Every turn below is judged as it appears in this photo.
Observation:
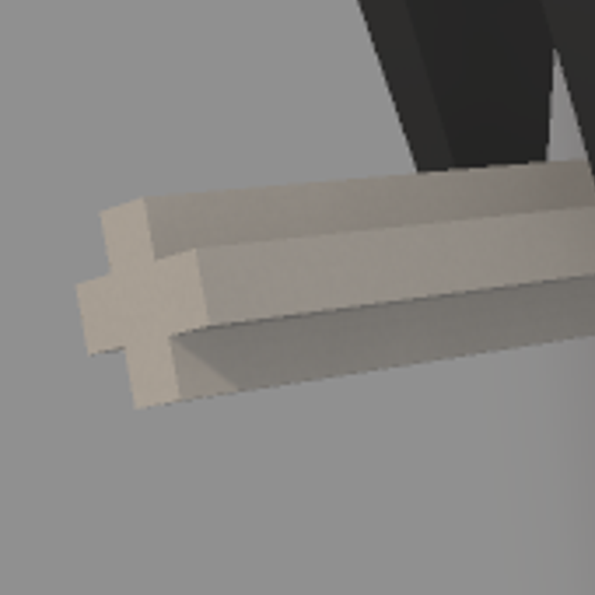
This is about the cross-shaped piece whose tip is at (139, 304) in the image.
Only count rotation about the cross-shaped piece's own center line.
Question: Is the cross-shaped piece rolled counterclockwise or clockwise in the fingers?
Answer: counterclockwise
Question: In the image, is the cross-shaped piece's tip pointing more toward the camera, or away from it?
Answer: toward
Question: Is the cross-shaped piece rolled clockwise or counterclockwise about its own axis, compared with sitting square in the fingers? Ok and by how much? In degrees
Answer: counterclockwise, 7°
